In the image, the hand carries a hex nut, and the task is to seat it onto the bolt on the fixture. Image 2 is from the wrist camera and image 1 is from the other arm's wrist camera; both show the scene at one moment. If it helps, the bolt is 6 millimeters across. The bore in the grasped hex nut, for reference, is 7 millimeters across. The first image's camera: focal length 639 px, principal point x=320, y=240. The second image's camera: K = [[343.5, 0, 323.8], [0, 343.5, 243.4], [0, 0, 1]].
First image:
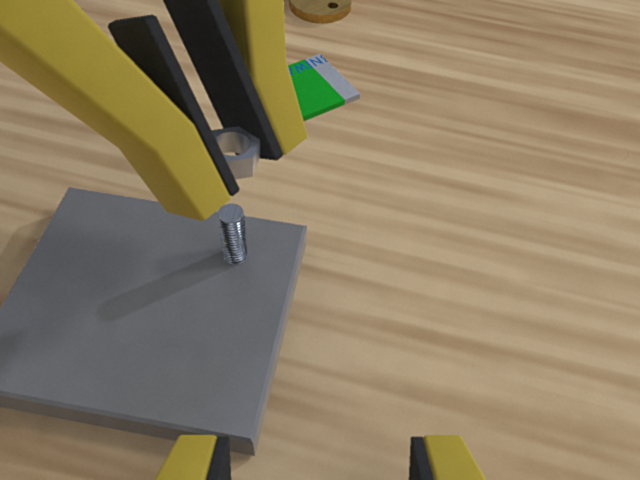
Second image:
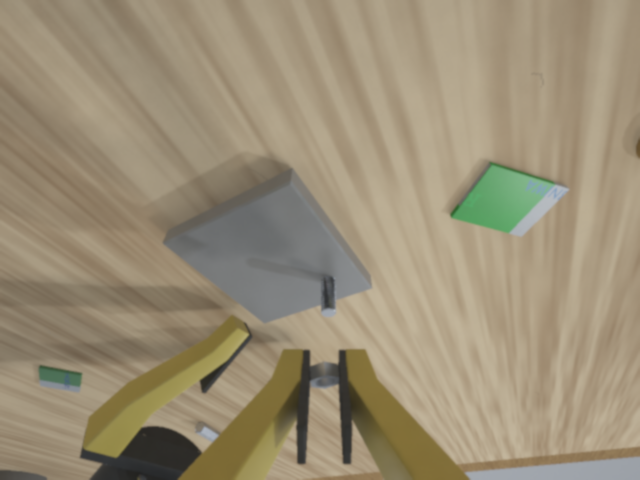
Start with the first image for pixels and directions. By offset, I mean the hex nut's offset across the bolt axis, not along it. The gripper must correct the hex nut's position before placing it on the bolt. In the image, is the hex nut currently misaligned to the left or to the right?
To the right

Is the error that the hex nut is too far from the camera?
No

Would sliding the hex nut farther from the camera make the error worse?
No

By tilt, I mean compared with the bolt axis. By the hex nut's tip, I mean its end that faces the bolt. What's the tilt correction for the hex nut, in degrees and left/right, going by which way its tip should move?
5° right

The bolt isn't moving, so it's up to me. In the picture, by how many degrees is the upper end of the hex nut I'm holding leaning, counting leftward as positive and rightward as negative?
-5°

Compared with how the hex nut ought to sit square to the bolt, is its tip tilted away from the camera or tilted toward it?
Toward it

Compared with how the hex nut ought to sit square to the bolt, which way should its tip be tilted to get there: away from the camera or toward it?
Away from the camera

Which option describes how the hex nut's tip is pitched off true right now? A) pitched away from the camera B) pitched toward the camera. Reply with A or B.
B
